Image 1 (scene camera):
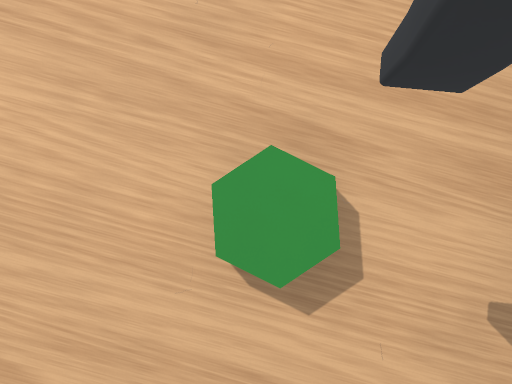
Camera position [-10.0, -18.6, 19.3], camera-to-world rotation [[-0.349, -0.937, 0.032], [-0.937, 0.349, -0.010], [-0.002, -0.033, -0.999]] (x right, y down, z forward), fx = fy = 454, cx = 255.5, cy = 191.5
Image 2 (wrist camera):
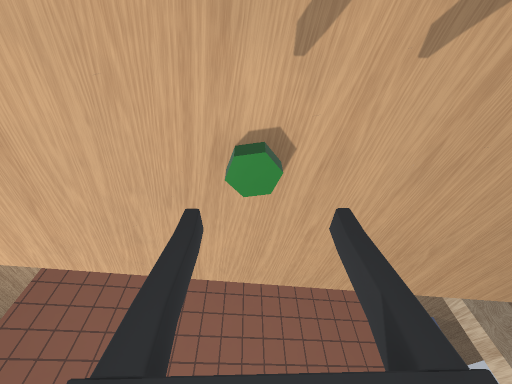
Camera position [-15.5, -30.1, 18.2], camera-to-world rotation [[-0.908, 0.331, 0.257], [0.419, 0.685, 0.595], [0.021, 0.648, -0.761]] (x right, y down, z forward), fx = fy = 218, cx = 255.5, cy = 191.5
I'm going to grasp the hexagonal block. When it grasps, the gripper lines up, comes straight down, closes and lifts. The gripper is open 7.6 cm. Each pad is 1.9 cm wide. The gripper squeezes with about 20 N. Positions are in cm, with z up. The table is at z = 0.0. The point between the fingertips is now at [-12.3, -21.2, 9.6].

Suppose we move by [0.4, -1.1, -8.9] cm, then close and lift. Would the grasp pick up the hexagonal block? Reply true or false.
false

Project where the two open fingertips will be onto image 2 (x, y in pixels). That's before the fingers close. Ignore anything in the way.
[207, 136] and [295, 136]
